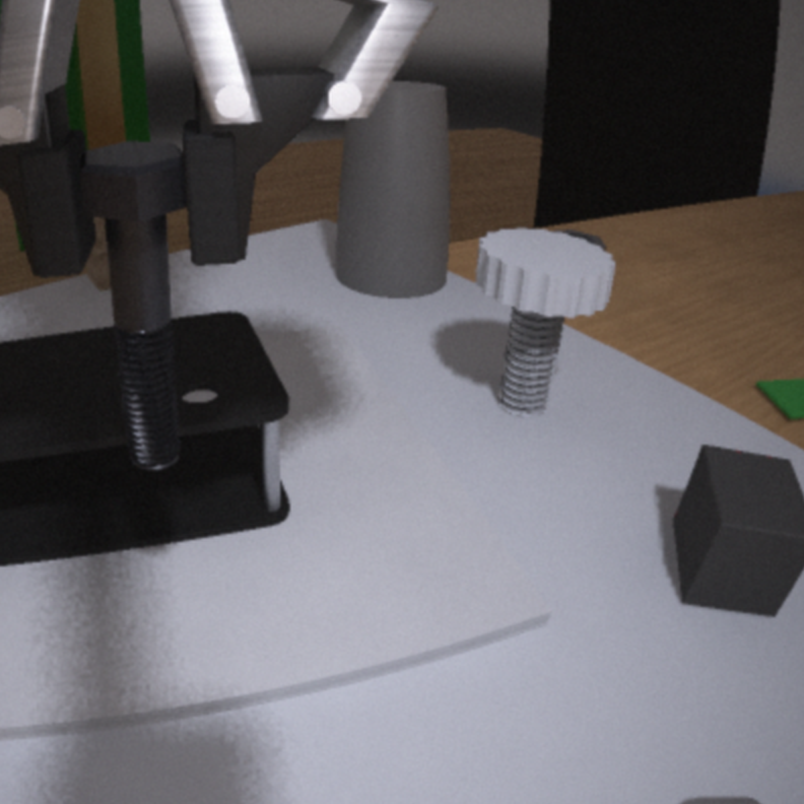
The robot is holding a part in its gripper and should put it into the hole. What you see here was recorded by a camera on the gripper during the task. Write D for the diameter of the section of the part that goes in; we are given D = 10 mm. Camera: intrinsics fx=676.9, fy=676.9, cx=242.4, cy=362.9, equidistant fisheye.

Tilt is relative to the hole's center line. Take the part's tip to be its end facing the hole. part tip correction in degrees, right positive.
2.2

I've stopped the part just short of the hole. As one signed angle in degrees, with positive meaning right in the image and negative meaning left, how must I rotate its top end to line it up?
-2.2°

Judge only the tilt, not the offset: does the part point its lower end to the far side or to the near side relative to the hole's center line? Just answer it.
far side

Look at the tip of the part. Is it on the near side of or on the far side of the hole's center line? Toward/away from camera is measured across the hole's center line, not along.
near side

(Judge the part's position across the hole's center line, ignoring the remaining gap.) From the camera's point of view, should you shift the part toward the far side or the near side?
The far side

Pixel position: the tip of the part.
(154, 454)

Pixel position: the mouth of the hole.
(199, 391)

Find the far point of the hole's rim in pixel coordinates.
(198, 382)

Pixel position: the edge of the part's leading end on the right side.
(179, 452)

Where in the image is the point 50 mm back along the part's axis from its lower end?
(134, 200)

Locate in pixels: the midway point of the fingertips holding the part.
(140, 251)

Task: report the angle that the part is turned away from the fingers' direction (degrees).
4.5°

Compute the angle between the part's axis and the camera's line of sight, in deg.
49.9°

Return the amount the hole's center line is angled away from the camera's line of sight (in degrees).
58.7°

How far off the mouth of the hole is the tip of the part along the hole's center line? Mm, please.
15 mm

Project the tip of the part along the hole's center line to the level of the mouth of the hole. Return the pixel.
(163, 513)

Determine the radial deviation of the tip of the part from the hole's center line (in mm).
47 mm
